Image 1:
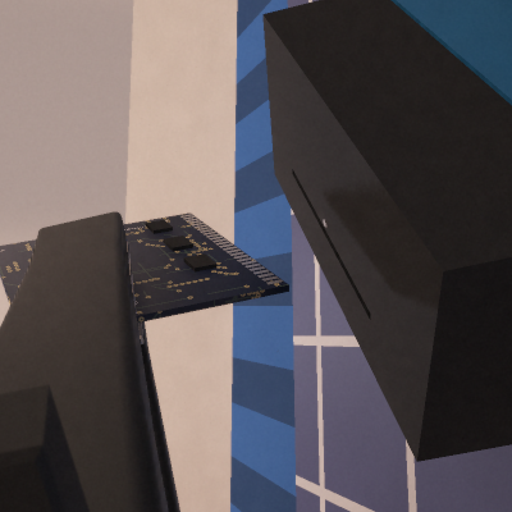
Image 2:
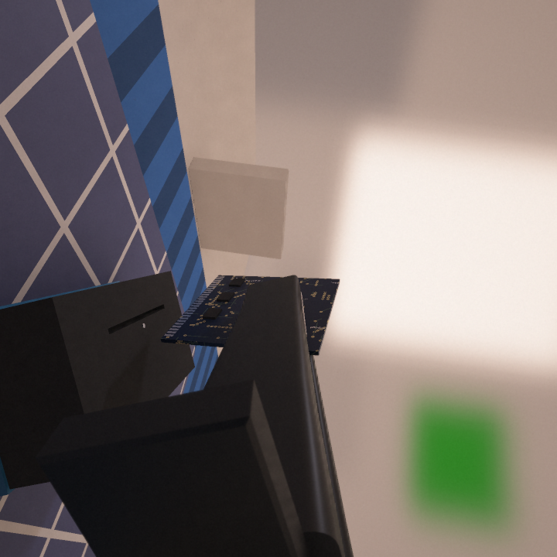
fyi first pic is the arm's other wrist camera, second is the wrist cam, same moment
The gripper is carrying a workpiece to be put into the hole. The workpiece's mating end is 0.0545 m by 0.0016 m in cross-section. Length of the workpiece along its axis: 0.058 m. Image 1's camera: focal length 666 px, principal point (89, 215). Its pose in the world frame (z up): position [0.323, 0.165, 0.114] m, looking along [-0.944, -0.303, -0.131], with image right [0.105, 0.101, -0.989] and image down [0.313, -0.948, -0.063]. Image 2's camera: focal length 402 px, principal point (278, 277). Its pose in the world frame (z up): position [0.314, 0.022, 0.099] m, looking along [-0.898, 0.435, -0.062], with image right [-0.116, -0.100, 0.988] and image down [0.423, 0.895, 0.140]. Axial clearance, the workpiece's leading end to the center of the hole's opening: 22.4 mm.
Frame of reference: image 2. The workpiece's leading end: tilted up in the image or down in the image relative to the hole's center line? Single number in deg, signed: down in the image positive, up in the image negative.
-14

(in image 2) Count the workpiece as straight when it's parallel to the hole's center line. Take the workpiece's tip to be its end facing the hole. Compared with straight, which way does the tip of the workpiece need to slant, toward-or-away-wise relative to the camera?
Toward the camera

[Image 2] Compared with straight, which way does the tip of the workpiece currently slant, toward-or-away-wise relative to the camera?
Away from the camera

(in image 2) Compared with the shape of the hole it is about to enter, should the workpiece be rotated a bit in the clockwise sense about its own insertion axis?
Yes

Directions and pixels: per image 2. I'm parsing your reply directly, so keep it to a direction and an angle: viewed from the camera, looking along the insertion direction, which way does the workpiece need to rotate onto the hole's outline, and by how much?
clockwise 19°

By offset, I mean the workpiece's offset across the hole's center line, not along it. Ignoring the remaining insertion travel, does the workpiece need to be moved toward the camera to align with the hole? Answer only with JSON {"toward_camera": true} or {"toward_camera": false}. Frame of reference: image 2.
{"toward_camera": true}

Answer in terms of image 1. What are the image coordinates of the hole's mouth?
(326, 234)

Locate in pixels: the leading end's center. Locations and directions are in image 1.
(233, 246)

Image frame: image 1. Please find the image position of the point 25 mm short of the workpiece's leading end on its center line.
(139, 263)

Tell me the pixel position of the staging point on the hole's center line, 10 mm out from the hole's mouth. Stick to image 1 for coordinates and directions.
(285, 243)

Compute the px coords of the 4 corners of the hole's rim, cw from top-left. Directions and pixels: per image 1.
(292, 168), (370, 313), (369, 319), (292, 174)

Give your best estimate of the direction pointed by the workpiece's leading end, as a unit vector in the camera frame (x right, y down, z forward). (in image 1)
[0.96, -0.16, 0.21]

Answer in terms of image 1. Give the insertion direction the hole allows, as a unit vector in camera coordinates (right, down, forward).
[0.97, -0.22, -0.09]

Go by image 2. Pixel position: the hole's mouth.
(140, 316)

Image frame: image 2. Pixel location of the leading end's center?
(193, 304)

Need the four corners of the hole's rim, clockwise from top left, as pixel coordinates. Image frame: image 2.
(108, 328), (163, 304), (164, 308), (109, 334)

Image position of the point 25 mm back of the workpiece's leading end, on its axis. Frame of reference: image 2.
(249, 307)

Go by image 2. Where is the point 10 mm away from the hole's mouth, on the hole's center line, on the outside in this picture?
(163, 311)

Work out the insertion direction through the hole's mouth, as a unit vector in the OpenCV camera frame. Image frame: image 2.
[-0.97, 0.22, 0.09]

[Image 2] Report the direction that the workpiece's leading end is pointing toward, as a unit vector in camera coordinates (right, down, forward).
[-0.96, -0.03, 0.27]

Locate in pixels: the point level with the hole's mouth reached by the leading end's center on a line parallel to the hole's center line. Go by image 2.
(143, 315)

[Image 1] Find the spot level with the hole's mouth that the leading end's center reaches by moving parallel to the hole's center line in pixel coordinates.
(322, 226)

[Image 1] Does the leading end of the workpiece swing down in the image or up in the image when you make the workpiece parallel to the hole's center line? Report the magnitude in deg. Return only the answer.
1 deg up
